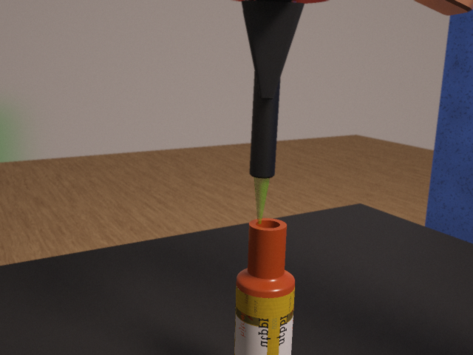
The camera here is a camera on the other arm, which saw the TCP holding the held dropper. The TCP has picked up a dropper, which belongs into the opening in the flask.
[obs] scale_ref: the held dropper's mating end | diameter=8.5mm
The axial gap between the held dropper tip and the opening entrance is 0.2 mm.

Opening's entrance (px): (267, 224)
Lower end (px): (259, 223)
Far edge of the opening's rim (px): (267, 220)
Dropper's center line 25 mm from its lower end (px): (261, 177)
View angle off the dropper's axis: 72°
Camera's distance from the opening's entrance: 26.5 cm
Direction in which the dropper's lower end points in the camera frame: [-0.04, 0.98, 0.21]
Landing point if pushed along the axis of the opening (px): (259, 224)
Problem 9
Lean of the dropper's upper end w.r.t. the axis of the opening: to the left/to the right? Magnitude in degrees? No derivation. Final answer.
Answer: 1° right
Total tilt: 2°
